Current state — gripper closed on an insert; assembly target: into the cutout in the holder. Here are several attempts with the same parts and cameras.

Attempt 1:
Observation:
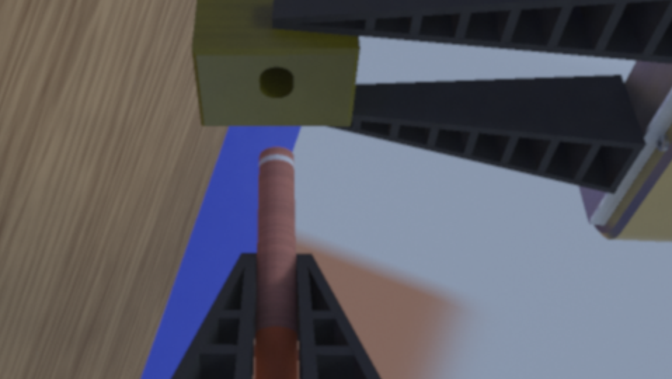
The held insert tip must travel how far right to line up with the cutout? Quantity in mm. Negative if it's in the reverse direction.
0.0
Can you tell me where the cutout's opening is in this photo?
(276, 83)
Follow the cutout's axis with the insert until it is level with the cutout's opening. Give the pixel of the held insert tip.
(276, 83)

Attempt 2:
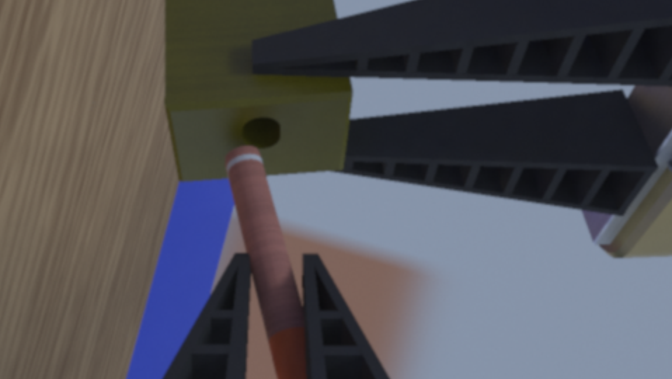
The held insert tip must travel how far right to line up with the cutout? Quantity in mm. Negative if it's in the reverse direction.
+5.4
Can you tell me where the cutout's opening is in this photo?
(261, 133)
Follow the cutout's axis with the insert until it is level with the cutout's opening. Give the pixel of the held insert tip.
(241, 147)

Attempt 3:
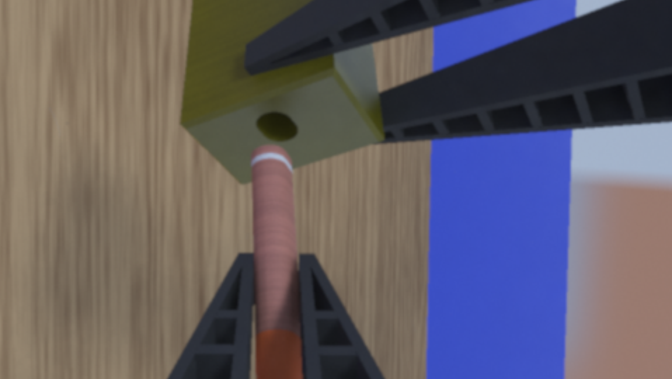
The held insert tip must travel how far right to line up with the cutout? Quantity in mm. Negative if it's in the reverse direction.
+1.5
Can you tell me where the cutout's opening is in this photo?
(277, 127)
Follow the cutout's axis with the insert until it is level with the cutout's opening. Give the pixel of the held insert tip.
(271, 125)
